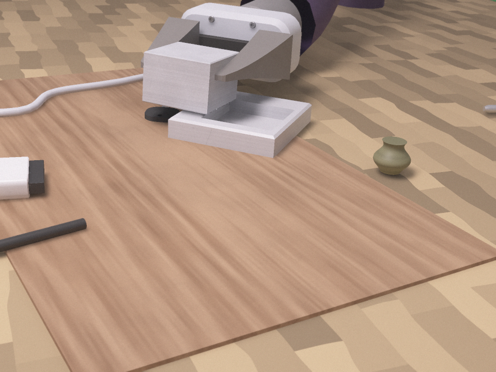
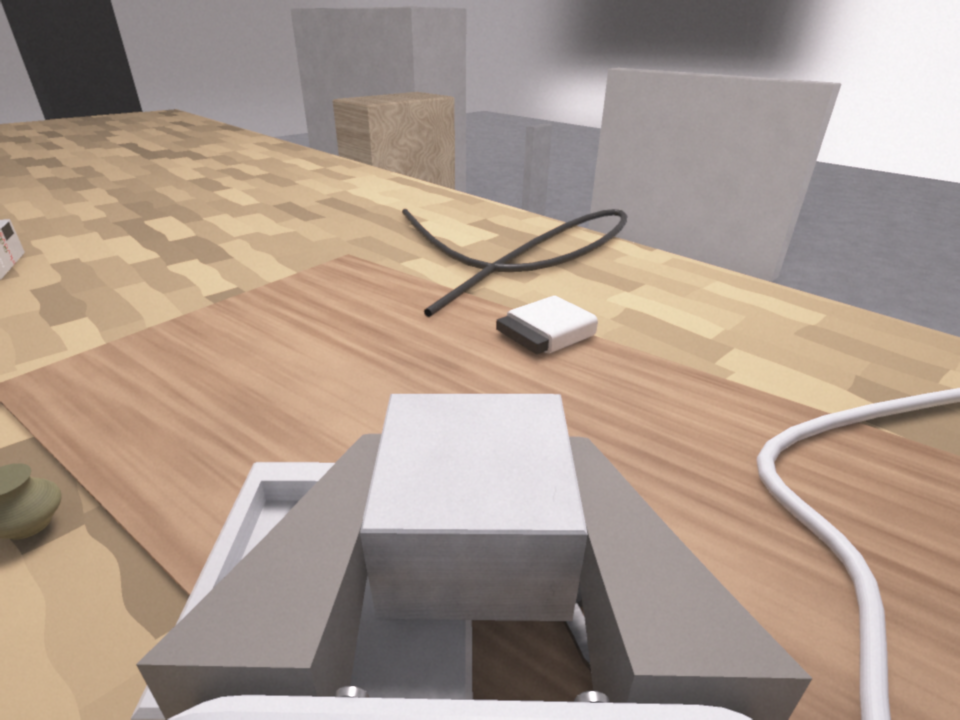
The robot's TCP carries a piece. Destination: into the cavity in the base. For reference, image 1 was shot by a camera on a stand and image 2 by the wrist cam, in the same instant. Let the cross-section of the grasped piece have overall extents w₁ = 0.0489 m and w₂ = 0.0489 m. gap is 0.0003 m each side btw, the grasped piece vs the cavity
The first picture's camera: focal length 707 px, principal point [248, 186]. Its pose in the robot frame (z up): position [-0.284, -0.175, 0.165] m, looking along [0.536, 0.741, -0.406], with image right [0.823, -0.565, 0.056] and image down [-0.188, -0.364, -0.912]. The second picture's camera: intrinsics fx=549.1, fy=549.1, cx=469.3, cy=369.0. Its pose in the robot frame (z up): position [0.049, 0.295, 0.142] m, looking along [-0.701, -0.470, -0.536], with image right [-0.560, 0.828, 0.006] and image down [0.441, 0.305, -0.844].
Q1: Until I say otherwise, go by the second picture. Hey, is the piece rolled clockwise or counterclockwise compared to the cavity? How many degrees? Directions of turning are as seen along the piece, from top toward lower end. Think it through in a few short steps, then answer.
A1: Across its lower end, its midline runs from [392, 539] to [558, 541]
Matched to the cavity, that would run from [392, 541] to [558, 539]
So it's rolled about 1° clockwise
Final answer: clockwise, 1 degree
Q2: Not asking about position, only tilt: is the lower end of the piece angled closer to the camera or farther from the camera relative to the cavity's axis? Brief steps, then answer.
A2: If it were straight, the piece would be seen about 40° from end-on
It's seen about 38° from end-on
Its top leans 40 - 38 = 2° closer to the camera, so its lower end points farther from the camera
Final answer: farther
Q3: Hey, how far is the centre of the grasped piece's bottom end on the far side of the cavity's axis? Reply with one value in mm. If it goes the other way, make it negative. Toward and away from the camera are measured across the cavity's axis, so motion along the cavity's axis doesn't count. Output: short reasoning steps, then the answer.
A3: The second picture: lower end at [475, 540], cavity at [319, 541]
The first picture: lower end at [190, 100], cavity at [249, 113]
Let g be the gap along the axis, d the offset away from the second picture's camera, and s the offset to the right in the second picture
s ≈ 44.0 mm
In the second picture it looks -11.7 mm out along the axis: 0.67 g + 0.73 d - 0.14 s = -11.7
In the first picture it looks 6.6 mm out along the axis: 0.95 g - 0.31 d + 0.05 s = 6.6
Solving: g = 1.7 mm, d = -9.1 mm
Final answer: -9.1
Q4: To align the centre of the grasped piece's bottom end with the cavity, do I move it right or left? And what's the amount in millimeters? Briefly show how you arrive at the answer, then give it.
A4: Lower end at [475, 540], cavity at [319, 541]
Gap along the axis ≈ 1.6 mm
Pushed straight in, it lands at [474, 544]
Its miss has a component of 154.6 px right
Scale that way ≈ 3.51 px/mm
Offset = 154.6 / 3.51 = 44.0 mm
Final answer: left, 44.0 mm
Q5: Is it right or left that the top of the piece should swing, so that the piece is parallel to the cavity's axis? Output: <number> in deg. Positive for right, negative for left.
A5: 1
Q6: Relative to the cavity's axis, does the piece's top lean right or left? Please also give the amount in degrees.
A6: left, 1 degree
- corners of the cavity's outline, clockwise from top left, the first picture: [201, 117], [229, 98], [295, 109], [271, 130]
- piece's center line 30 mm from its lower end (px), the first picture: [192, 58]
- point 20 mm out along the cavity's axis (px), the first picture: [251, 85]
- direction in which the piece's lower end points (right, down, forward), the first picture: [-0.09, 0.92, 0.37]
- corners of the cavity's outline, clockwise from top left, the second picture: [260, 480], [412, 480], [395, 620], [198, 620]
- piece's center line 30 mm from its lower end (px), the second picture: [474, 465]
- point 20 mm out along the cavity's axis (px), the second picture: [309, 491]
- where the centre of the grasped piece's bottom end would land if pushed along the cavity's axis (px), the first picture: [190, 102]
